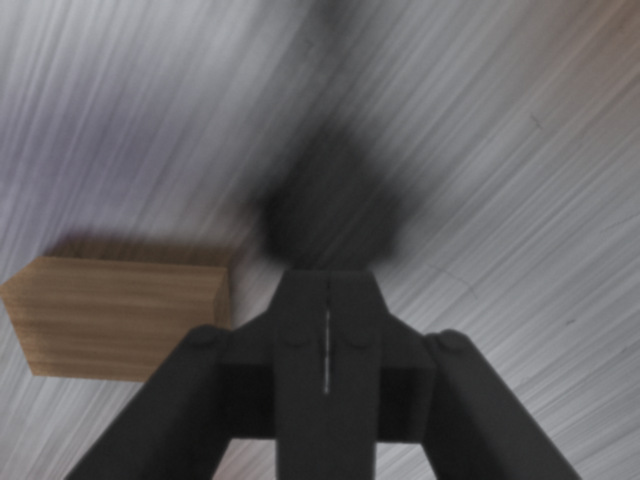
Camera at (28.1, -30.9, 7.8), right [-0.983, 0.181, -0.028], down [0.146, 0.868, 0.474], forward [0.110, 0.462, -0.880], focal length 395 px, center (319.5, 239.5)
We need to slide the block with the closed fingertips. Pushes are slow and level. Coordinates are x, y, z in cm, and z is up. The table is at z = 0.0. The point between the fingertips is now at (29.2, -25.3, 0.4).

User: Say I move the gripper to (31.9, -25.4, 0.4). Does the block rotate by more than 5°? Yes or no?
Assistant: No

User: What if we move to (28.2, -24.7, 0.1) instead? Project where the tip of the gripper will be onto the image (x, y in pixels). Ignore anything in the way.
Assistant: (369, 311)
